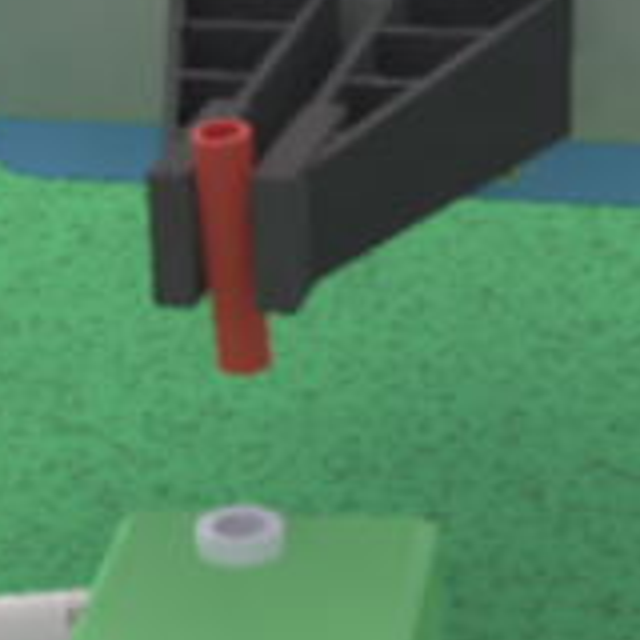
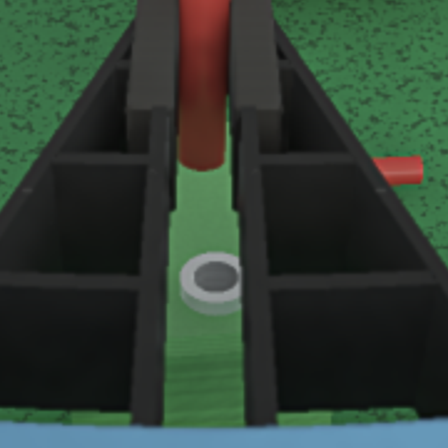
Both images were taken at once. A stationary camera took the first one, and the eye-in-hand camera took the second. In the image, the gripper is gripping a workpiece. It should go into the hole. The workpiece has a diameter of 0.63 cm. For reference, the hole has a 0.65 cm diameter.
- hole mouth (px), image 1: (239, 525)
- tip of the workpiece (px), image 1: (244, 362)
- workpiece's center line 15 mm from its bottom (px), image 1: (232, 243)
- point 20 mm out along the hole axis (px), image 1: (231, 366)
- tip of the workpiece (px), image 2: (201, 158)
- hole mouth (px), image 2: (216, 276)
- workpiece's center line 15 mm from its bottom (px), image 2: (203, 59)
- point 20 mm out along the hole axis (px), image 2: (217, 171)
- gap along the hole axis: 21.2 mm
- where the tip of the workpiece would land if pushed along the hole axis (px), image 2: (202, 270)
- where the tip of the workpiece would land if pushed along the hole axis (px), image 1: (253, 531)
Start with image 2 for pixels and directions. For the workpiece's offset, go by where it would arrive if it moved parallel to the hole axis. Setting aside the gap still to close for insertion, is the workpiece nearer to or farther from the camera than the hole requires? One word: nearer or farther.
farther
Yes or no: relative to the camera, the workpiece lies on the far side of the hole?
Yes
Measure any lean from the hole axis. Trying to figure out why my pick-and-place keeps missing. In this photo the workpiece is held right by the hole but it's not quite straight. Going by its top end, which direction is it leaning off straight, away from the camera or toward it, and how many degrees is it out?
Away from the camera, 7°
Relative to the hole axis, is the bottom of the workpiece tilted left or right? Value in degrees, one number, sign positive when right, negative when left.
-1
